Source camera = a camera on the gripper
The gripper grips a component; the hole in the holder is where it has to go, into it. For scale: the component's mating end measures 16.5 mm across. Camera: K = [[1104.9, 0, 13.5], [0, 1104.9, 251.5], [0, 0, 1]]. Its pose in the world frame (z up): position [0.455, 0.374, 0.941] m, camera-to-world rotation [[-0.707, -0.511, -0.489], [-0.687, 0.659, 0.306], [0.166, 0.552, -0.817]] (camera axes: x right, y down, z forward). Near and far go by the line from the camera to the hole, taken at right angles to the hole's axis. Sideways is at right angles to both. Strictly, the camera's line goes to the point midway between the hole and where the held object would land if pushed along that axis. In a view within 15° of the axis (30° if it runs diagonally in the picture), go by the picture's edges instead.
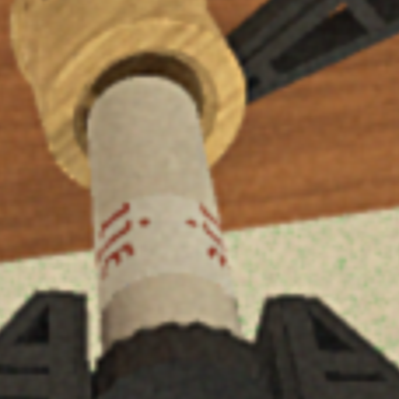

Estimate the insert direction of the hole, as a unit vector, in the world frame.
[0.01, -0.08, -1.00]

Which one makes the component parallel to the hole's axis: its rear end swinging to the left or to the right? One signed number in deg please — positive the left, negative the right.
-8

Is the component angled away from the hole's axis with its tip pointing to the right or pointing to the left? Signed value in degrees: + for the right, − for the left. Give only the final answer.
8

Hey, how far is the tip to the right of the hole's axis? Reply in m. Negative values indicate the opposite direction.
-0.0009

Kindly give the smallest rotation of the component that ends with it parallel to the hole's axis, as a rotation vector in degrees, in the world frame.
[7, -4, 0]

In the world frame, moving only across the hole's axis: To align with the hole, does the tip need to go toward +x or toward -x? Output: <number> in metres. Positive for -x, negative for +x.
0.0003
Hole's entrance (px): (145, 114)
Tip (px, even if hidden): (142, 120)
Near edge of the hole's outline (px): (125, 64)
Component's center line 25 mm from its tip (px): (155, 221)
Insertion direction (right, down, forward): [-0.12, -0.60, 0.79]
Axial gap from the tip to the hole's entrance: 0.0011 m
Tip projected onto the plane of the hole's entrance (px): (140, 117)
